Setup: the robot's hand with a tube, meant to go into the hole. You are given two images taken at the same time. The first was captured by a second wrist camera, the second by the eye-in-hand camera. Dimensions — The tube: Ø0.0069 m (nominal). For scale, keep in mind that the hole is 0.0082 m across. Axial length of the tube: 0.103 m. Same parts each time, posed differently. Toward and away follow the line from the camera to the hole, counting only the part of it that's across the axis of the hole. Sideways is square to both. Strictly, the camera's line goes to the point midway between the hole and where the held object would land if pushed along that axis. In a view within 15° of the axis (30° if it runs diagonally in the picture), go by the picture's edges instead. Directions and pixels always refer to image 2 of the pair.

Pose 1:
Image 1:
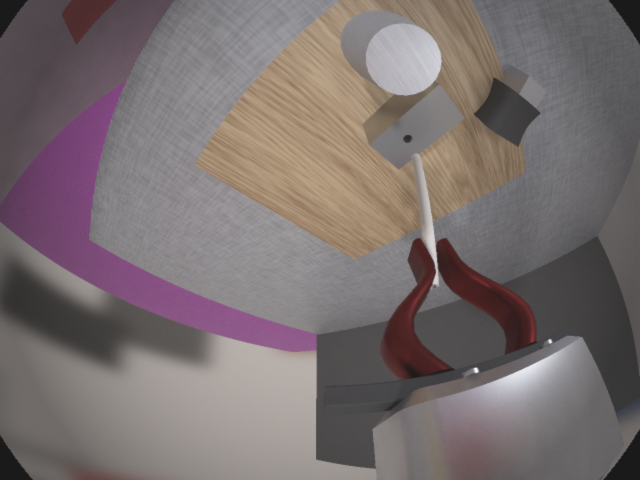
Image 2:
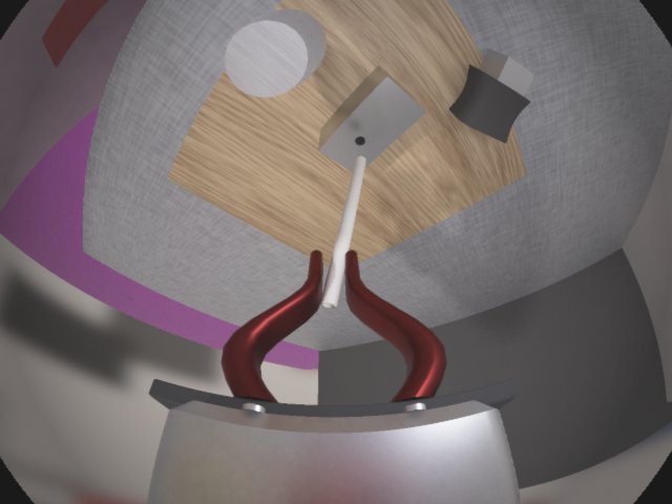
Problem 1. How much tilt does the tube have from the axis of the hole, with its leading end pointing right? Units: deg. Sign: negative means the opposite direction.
11
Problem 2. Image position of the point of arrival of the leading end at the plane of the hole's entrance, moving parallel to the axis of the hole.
(358, 141)

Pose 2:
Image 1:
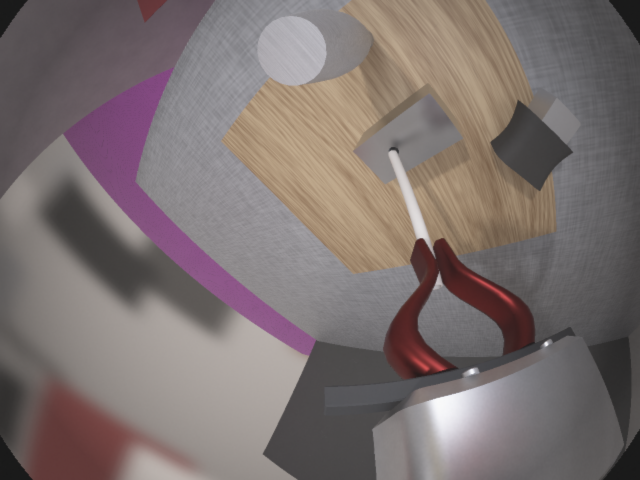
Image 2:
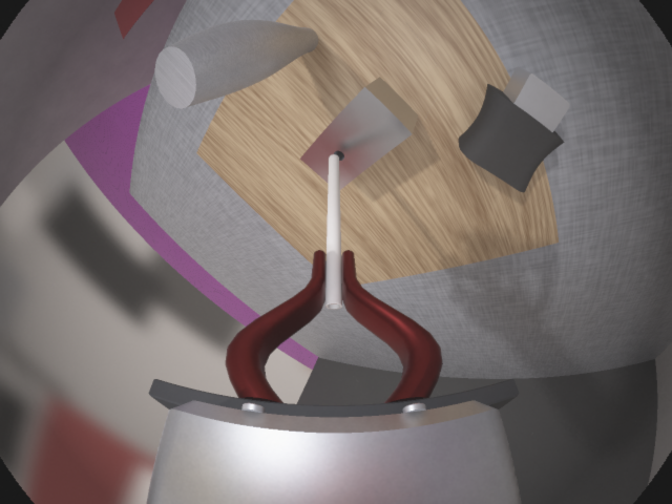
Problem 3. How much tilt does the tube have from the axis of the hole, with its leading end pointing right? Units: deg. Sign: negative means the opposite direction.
-20
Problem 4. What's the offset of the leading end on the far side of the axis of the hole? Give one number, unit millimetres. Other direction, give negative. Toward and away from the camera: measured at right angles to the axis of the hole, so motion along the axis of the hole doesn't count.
-2.0
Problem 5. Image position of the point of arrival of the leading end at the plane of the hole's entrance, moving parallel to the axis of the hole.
(338, 152)

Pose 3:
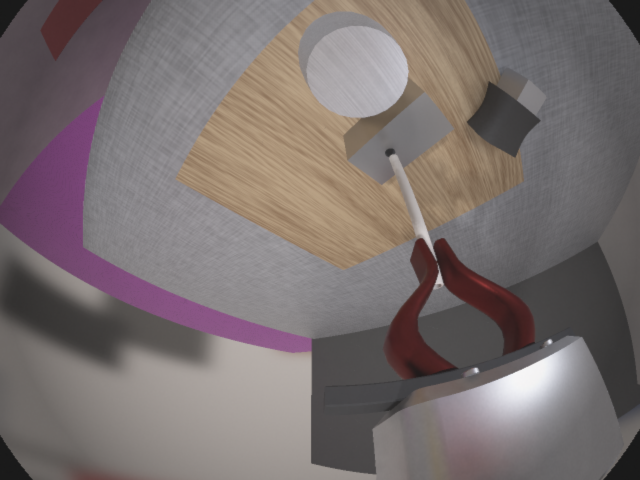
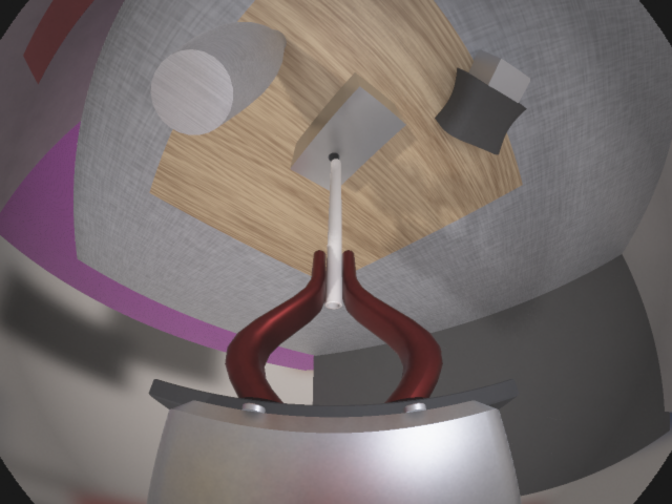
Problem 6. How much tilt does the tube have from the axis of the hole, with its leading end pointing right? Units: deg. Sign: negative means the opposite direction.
1
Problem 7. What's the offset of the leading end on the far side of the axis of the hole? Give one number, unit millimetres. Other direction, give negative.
0.7
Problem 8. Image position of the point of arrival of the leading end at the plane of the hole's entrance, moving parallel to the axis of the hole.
(335, 158)
